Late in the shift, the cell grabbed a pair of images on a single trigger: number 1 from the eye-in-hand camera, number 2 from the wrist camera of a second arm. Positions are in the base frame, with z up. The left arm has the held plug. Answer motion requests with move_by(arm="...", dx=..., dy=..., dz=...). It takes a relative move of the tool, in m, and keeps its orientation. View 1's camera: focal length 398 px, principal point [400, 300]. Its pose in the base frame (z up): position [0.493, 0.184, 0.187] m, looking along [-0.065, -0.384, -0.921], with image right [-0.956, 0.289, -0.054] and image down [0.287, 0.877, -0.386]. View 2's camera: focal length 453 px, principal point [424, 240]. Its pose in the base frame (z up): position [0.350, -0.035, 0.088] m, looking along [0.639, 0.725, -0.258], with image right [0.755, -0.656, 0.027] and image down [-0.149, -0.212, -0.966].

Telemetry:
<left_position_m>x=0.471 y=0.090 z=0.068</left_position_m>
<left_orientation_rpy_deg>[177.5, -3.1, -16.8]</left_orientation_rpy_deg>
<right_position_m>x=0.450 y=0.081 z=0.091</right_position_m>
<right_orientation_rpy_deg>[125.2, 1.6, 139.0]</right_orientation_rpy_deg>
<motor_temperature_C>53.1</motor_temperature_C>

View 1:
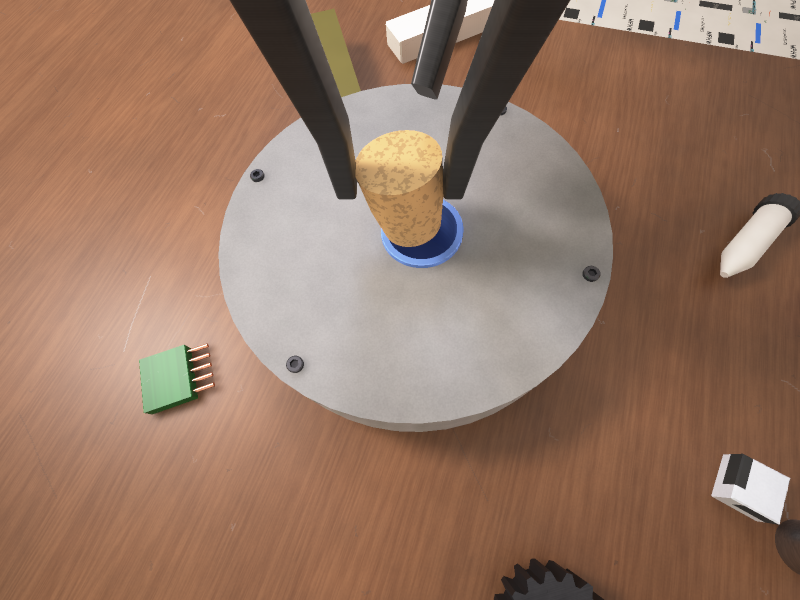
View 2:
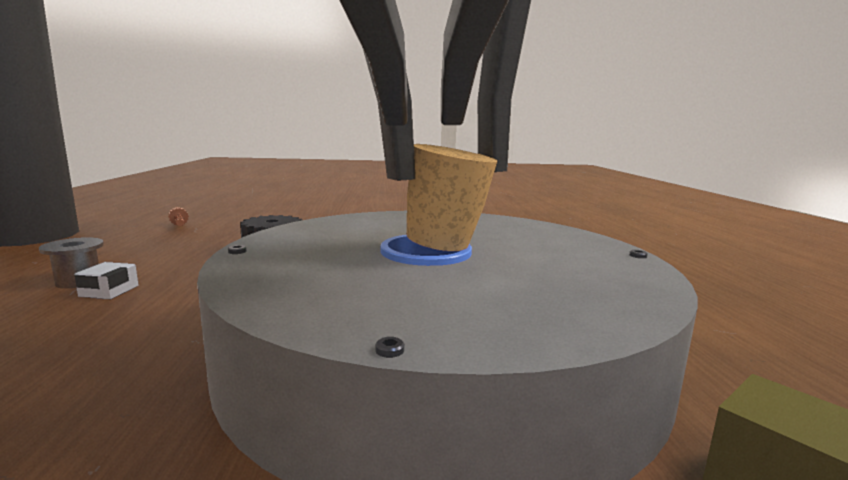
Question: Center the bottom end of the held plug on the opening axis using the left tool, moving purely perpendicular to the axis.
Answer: move_by(arm="left", dx=-0.004, dy=0.002, dz=0.000)
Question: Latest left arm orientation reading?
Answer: [177.5, -3.1, -16.8]
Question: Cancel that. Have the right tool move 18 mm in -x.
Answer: move_by(arm="right", dx=-0.018, dy=0.000, dz=0.000)
